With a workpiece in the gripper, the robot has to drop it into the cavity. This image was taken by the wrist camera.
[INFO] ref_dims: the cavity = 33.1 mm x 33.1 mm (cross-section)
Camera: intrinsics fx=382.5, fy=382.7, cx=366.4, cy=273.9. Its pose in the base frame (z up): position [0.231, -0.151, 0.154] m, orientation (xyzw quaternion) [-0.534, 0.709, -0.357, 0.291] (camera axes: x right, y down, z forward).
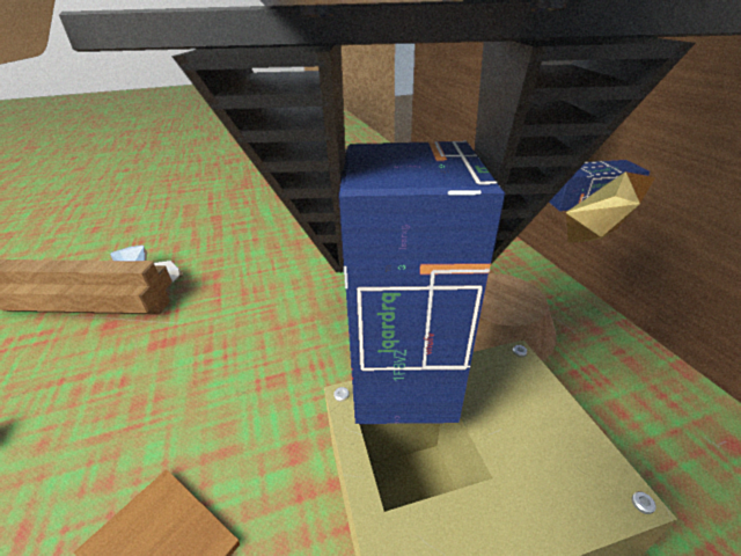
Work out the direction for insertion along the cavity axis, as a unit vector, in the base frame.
[0.00, 0.00, -1.00]

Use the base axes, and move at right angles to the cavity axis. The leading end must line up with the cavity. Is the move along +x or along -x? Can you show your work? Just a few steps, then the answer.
Move right ≈ 6.1 mm, along [-0.40, -0.92, 0.00]
Move farther from the camera ≈ -14.1 mm, along [0.92, -0.40, 0.00]
x: 6.1 × -0.4 + -14.1 × 0.92 = -15.4 mm
=> -x

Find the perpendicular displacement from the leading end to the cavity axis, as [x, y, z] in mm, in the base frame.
[-15.3, 0.0, 0.0]

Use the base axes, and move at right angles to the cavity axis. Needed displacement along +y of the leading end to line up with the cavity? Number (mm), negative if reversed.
0.0

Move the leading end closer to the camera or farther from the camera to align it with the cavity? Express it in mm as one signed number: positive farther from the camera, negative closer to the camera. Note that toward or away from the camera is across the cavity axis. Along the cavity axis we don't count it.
-14.1

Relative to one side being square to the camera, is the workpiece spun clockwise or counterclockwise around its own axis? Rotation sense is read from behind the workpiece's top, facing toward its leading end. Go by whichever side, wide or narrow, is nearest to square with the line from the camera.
counterclockwise

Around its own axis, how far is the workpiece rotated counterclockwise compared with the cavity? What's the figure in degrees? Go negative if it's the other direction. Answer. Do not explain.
-15

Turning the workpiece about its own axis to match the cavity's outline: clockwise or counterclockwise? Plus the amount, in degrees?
15 deg counterclockwise
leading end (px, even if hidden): (402, 383)
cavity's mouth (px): (418, 442)
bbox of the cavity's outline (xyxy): [355, 388, 493, 512]
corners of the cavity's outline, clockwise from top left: (355, 411), (444, 388), (493, 478), (384, 512)
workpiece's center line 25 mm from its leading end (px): (405, 328)
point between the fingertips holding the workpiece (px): (409, 261)
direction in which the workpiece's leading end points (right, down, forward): [0.02, 0.82, 0.58]
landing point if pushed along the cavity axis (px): (402, 402)
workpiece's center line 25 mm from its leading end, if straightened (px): (404, 327)
